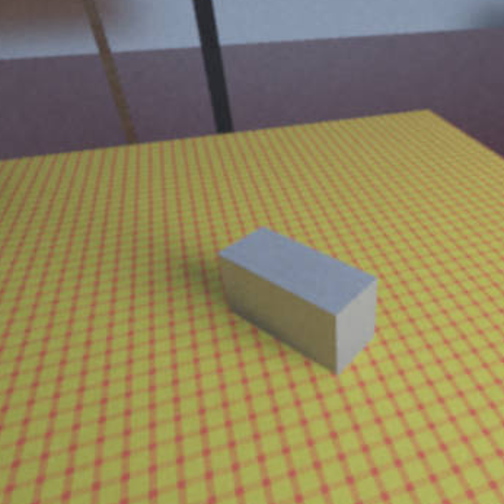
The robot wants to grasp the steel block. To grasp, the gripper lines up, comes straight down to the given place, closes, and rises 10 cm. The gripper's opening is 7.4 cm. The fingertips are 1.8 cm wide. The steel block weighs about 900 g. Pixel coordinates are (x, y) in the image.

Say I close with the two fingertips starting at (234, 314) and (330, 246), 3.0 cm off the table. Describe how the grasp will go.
It's held firmly, and lifts cleanly.
